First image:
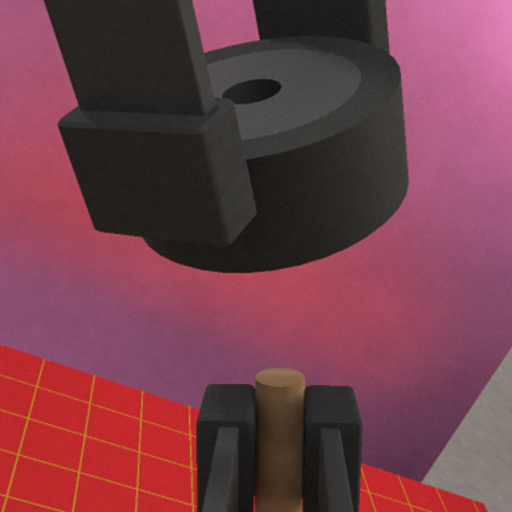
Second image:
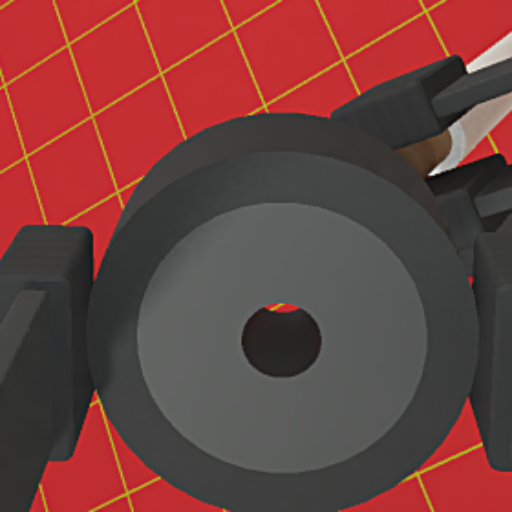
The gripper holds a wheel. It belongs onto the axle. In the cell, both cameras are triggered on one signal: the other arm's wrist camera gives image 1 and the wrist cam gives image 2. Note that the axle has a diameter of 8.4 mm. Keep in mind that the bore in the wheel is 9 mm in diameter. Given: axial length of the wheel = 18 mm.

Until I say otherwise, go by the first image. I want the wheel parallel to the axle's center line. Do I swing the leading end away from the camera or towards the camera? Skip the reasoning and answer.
Towards

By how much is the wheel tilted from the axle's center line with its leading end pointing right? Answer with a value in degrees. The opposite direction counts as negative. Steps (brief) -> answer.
Leading end at (271, 196)
10 mm back along its center line: (261, 139)
If it were straight, that would be at (272, 133)
The difference has a component of 11.2 px left
At about 6.42 px/mm, that's 11.2 / 6.42 = 1.7 mm
Its rear end leans asin(1.7 / 10) = 10° that way, so its leading end points right
So: 10

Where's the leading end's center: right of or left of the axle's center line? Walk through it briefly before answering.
Leading end at (271, 196), axle at (280, 377)
Gap along the axis ≈ 30.5 mm
Pushed straight on, it lands at (269, 371)
Its miss has a component of 10.1 px left
Scale that way ≈ 5.84 px/mm
Offset = 10.1 / 5.84 = 1.7 mm
So: Left

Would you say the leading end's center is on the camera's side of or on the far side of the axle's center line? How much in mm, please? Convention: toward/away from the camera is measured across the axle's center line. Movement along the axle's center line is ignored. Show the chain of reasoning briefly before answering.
The first image: leading end at (271, 196), axle at (280, 377)
The second image: leading end at (282, 278), axle at (369, 192)
Let g be the gap along the axis, d the offset away from the first image's camera, and s the offset to the right in the first image
s ≈ -1.7 mm
In the first image it looks 29.0 mm out along the axis: 0.92 g + 0.38 d = 29.0
In the second image it looks 15.4 mm out along the axis: 0.43 g + 0.85 d - 0.3 s = 15.4
Solving: g = 30.7 mm, d = 2.0 mm
So: Far side, 2.0 mm
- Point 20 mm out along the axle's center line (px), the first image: (281, 262)
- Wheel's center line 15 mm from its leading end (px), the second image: (281, 329)
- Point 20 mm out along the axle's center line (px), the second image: (321, 234)
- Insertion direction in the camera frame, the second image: [0.41, -0.17, 0.90]
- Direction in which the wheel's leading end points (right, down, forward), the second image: [0.03, -0.19, 0.98]
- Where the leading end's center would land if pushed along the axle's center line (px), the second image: (361, 208)

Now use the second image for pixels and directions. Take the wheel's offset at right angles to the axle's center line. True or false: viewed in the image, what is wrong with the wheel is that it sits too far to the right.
False

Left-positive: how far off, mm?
1.3 mm

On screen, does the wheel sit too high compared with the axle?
No
